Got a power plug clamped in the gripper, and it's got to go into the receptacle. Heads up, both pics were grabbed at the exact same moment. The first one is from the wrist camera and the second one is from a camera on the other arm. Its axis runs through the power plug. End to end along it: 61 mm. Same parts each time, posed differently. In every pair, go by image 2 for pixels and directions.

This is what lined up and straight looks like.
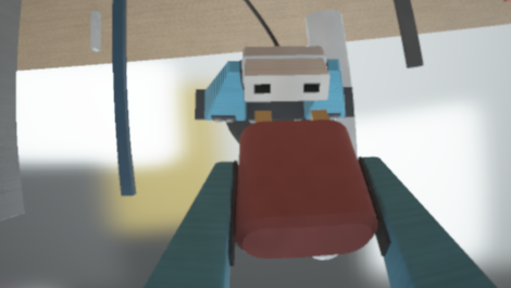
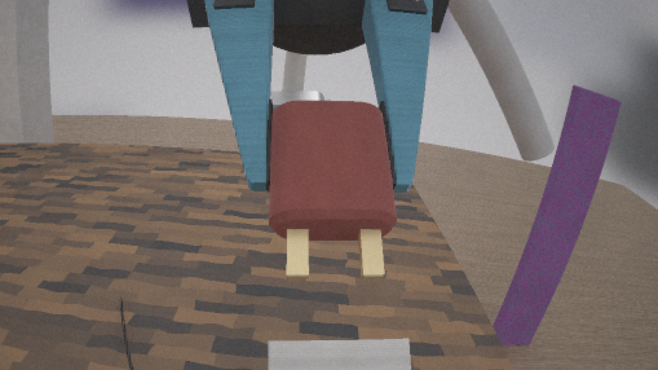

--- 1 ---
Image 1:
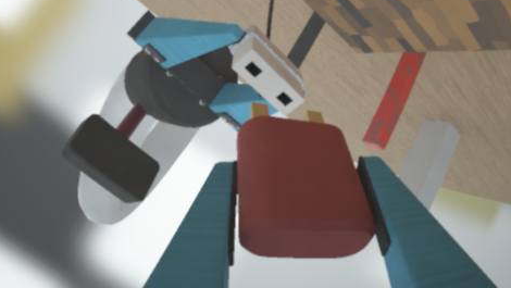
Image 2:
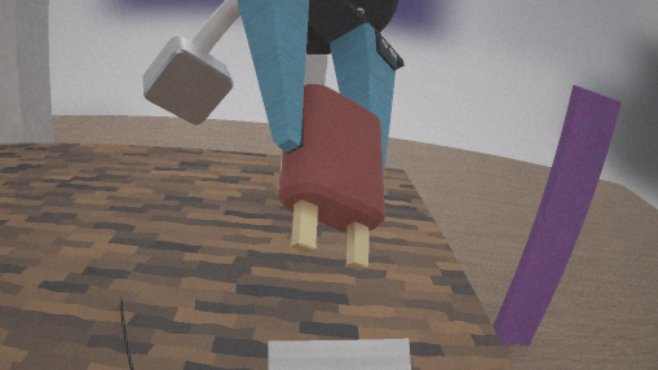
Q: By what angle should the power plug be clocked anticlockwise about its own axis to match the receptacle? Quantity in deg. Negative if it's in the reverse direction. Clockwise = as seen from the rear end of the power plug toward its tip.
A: -34
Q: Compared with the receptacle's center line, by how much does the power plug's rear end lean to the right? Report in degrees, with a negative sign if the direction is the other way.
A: 4
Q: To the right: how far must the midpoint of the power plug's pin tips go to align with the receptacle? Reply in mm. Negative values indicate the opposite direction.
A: 1
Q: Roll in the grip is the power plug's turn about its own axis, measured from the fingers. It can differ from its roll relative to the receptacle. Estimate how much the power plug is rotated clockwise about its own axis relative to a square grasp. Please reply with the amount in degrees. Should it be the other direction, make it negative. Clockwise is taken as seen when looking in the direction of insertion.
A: 14

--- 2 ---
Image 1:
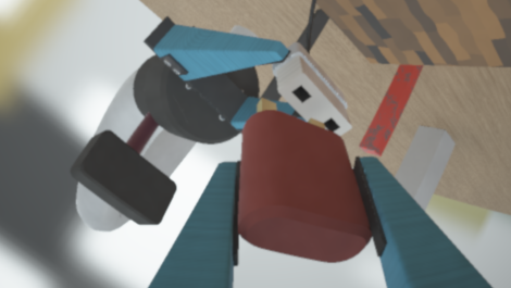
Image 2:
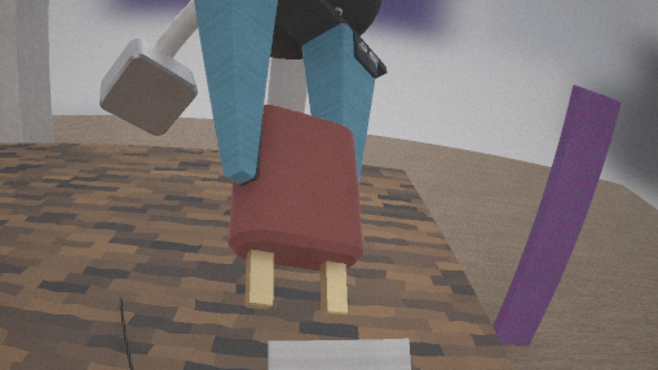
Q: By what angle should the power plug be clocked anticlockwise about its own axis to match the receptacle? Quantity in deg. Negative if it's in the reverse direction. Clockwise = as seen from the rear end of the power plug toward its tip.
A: -23
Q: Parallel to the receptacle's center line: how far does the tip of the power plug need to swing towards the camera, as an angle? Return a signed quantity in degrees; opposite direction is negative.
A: 0
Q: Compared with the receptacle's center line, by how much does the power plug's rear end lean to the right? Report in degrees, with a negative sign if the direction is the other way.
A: 0
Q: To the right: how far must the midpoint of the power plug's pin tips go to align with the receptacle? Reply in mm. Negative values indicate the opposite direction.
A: 11
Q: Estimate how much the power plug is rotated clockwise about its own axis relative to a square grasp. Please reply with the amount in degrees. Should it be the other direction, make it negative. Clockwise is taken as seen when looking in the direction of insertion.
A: 27

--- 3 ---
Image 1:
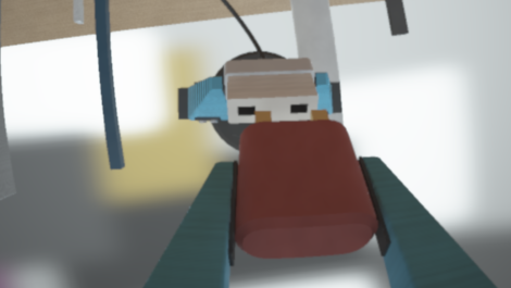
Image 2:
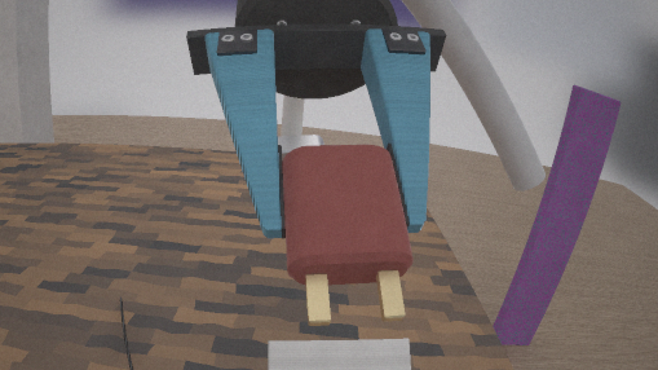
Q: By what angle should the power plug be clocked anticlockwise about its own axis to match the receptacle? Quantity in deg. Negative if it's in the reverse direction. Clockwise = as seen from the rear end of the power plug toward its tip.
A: 0
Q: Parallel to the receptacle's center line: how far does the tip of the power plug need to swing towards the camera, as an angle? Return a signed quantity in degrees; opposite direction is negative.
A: -5
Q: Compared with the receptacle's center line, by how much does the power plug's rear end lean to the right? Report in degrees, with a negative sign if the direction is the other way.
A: -3
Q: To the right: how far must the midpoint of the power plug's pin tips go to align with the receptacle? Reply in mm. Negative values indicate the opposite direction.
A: -6
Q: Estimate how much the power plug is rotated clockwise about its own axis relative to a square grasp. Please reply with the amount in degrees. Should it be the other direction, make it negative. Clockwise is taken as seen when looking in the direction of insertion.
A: 0
